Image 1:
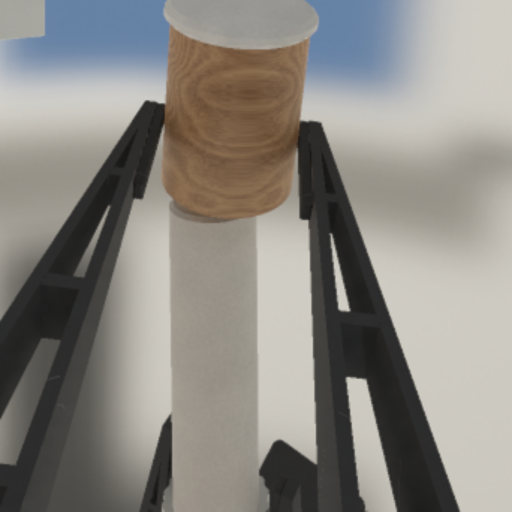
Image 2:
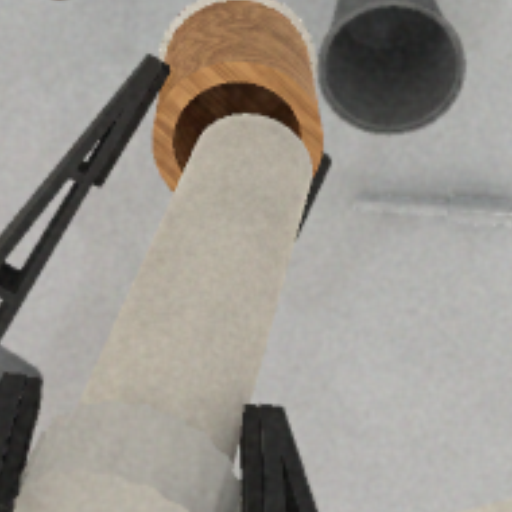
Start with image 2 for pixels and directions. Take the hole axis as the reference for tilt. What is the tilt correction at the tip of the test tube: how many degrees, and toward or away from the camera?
8° away from the camera

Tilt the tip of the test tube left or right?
Left

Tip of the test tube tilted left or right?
Right

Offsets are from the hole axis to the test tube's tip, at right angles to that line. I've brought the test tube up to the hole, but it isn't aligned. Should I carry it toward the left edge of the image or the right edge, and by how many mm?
The left edge, 3.0 mm

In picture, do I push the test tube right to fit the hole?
No

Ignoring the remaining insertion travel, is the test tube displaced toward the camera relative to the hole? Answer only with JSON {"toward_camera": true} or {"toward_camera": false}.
{"toward_camera": false}

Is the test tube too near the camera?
No
